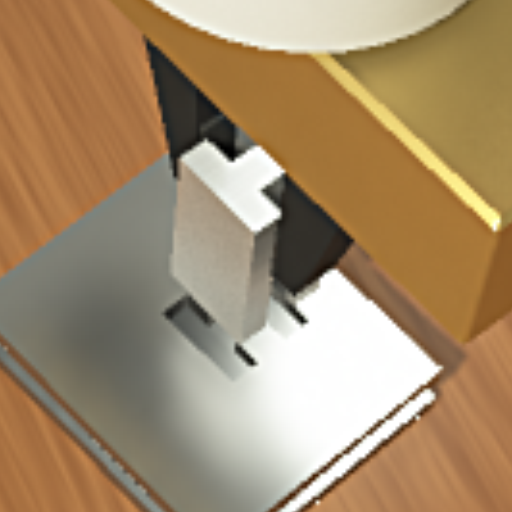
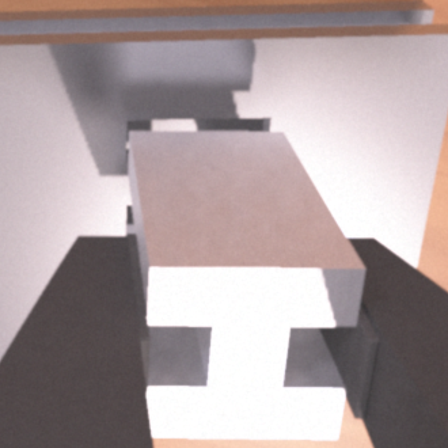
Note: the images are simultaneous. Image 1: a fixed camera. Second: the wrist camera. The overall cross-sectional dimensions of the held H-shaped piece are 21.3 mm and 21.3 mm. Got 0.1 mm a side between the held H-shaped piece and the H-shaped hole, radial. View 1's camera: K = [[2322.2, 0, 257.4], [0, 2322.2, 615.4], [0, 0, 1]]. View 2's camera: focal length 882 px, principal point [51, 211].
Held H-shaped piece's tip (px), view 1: [245, 281]
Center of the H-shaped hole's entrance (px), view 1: [236, 317]
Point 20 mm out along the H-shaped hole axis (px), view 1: [238, 266]
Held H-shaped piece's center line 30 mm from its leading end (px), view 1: [256, 194]
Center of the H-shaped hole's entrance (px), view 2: [195, 182]
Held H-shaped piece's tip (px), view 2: [201, 200]
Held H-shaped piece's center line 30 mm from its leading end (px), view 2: [234, 312]
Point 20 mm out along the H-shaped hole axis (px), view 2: [212, 250]
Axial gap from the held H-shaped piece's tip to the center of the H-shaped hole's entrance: 0.011 m
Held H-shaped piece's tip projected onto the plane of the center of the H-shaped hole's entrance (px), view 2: [192, 168]
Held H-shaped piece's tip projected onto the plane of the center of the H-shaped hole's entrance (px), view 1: [243, 307]
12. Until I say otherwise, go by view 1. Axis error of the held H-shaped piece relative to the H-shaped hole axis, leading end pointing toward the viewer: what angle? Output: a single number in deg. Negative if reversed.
3
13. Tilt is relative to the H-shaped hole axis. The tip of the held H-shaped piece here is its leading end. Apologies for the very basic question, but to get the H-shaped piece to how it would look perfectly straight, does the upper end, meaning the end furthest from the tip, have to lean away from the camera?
No
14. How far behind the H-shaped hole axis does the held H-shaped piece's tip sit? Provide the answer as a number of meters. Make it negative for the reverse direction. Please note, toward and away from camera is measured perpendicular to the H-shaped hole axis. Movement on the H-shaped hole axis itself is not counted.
0.002
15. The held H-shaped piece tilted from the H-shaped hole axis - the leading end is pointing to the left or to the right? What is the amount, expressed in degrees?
Left, 3°
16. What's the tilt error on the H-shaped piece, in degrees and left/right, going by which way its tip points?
3° left
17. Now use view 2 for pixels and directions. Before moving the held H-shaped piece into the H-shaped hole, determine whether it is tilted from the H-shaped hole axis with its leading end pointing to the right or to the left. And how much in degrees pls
Left, 1°
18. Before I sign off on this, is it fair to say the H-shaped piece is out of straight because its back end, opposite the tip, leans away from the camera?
No
